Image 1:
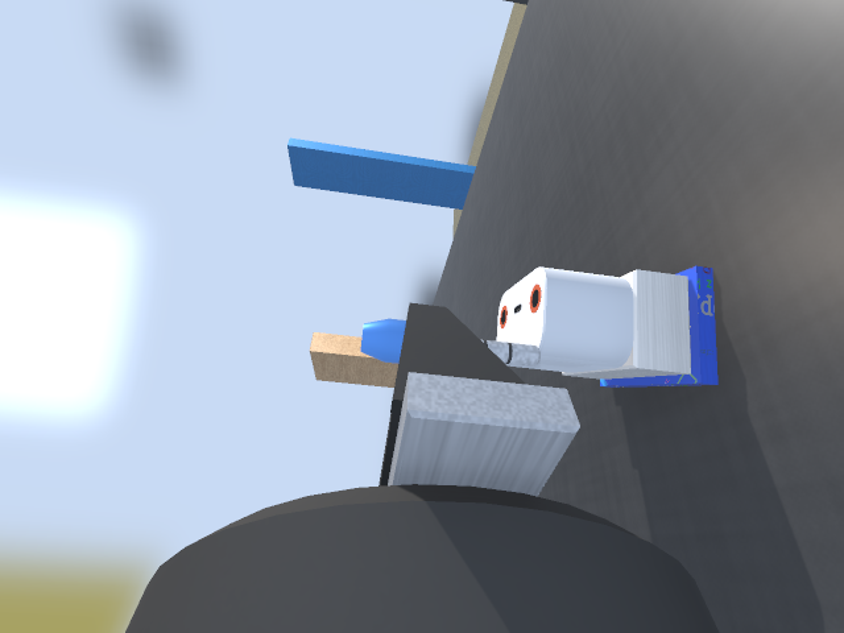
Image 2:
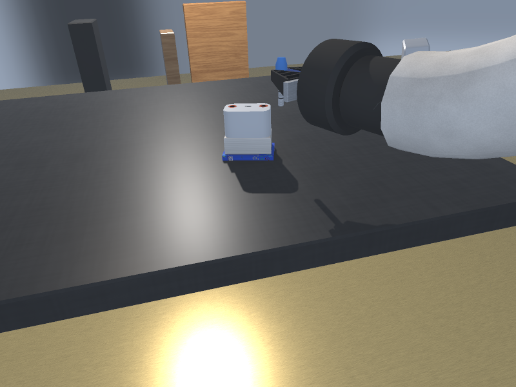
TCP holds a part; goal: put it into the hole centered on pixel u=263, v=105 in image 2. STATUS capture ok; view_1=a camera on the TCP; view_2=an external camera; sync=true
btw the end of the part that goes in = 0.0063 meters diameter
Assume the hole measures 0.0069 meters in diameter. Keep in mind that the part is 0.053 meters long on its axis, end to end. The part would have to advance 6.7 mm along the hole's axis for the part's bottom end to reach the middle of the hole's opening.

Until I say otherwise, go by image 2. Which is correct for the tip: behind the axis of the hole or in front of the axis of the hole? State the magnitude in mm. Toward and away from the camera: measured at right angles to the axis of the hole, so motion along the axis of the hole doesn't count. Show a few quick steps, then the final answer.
Image 2: tip at (280, 105), hole at (263, 105)
Image 1: tip at (537, 356), hole at (535, 298)
Let g be the gap along the axis, d the offset away from image 2's camera, and s the offset to the right in image 2
s ≈ 20.3 mm
In image 2 it looks -0.6 mm out along the axis: 0.96 g + 0.28 d - 0.01 s = -0.6
In image 1 it looks 17.2 mm across the axis (down is positive): -0.95 d - 0.3 s = 17.2
Solving: g = 6.7 mm, d = -24.5 mm
=> 24.5 mm in front

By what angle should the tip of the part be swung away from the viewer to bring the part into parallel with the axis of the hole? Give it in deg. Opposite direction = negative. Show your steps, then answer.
If it were straight, the part would be seen about 74° from end-on
It's seen about 73° from end-on
Its back end leans 74 - 73 = 1° toward the viewer, so its tip points away from the viewer
=> -1
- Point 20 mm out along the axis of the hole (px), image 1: (481, 291)
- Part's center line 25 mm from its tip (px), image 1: (456, 347)
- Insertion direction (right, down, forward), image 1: [0.99, 0.12, 0.09]
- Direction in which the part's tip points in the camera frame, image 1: [0.99, 0.11, 0.11]
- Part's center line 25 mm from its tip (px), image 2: (281, 83)
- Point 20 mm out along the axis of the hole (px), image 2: (263, 89)
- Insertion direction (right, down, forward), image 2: [0.03, 0.87, 0.49]
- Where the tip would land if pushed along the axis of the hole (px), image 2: (280, 111)
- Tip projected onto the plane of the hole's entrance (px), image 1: (558, 358)

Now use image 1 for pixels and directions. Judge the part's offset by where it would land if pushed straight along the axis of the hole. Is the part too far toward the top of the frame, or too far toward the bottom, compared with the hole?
Too far toward the bottom

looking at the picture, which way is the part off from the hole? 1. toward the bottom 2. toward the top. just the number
1
